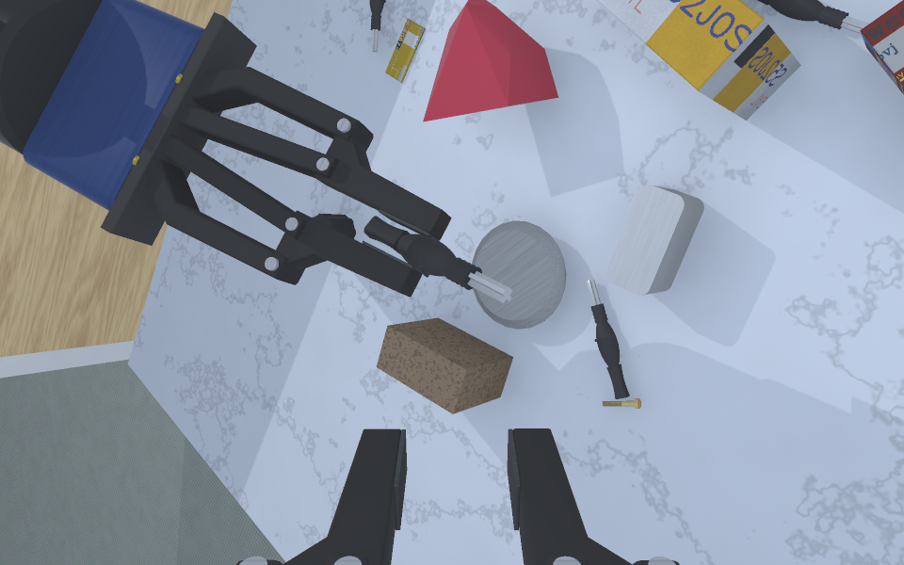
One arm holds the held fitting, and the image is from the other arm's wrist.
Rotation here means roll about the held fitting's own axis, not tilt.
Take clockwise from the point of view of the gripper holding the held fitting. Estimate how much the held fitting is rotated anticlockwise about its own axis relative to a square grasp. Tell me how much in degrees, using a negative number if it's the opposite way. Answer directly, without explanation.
+12
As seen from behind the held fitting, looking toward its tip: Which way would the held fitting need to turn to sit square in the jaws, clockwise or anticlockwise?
Clockwise
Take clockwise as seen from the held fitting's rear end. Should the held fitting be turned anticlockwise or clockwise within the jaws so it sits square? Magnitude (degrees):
Clockwise, 12°
